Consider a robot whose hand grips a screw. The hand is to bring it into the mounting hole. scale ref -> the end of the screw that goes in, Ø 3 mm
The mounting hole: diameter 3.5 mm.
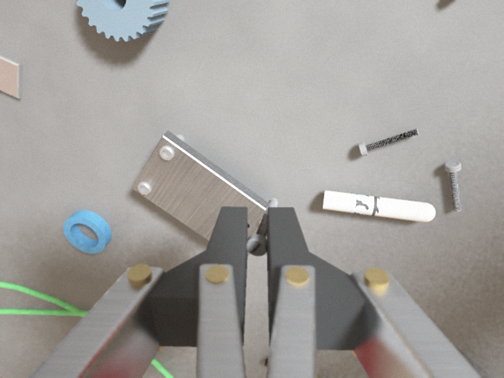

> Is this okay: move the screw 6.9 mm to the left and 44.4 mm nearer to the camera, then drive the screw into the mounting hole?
No. That move goes the wrong way. Tilt the screw's rear end 3° to the right, pivoting on its tip. Shift the screw 6.9 mm to the left and 44.4 mm further from the camera. Then push it straight in.

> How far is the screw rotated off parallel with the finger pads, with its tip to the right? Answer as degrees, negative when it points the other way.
13
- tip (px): (273, 202)
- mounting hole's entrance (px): (246, 225)
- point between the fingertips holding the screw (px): (257, 229)
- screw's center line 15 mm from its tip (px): (262, 231)
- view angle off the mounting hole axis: 39°
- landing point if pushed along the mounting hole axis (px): (289, 147)
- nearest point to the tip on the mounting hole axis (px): (222, 289)
